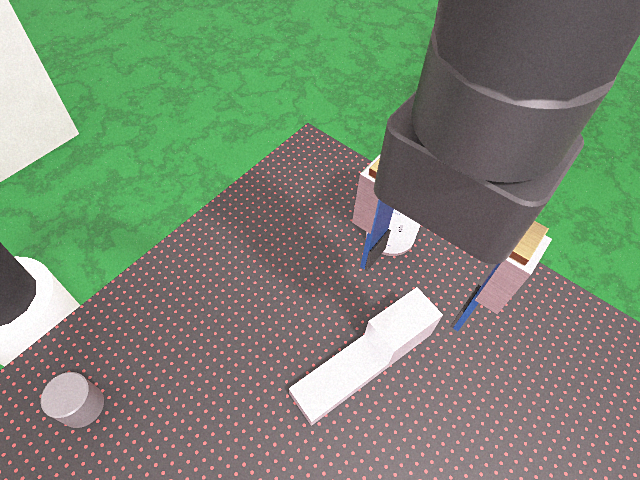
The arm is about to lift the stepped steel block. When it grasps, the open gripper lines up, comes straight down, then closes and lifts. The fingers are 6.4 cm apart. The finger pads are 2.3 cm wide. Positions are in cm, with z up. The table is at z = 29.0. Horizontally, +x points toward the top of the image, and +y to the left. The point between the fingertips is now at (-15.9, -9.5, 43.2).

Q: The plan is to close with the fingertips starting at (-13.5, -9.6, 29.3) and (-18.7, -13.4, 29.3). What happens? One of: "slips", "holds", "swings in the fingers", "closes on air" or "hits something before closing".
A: hits something before closing
